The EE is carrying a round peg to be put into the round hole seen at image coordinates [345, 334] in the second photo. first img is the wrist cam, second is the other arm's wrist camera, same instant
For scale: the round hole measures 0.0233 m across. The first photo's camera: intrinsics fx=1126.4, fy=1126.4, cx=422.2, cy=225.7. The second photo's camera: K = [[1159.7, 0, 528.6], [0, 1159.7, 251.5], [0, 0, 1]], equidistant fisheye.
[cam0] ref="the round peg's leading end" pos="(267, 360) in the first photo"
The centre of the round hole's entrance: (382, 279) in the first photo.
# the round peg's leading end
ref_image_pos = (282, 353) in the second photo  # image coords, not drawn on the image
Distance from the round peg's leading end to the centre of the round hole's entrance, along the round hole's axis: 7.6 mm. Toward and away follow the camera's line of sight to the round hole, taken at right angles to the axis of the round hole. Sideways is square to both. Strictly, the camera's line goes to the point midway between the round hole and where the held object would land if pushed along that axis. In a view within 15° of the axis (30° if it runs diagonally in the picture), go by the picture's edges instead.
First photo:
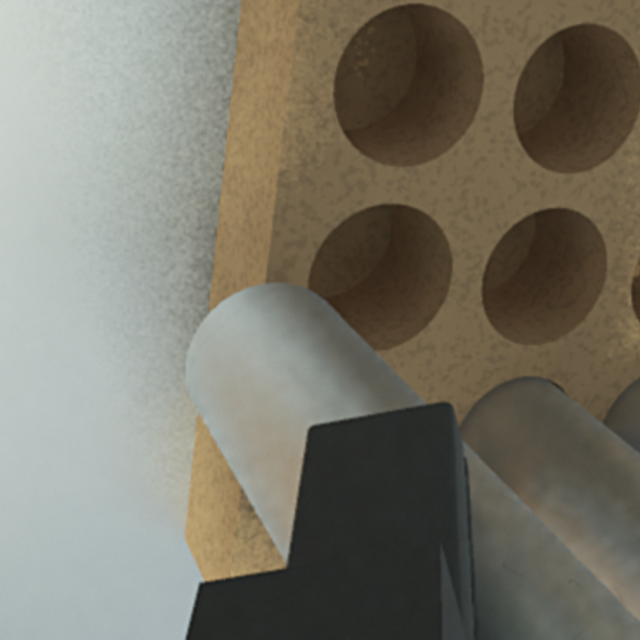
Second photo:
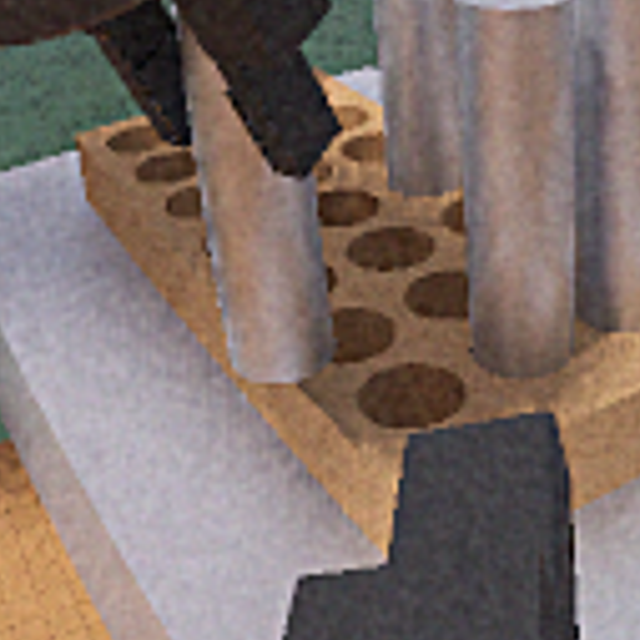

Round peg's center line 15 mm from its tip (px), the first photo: (304, 409)
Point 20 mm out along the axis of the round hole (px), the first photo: (442, 331)
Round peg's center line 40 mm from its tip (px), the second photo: (257, 182)
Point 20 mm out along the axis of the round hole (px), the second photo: (336, 258)
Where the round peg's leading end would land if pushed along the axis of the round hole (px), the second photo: (287, 382)
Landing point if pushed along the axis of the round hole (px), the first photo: (250, 338)

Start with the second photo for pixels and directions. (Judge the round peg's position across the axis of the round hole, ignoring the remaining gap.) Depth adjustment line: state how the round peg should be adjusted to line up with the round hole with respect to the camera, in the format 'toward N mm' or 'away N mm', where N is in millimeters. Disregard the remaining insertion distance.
away 15.6 mm

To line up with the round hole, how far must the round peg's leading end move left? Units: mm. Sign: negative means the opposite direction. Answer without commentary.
-14.3

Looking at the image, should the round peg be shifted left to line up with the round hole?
No

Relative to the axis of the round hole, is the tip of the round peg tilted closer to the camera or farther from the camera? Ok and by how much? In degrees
0°
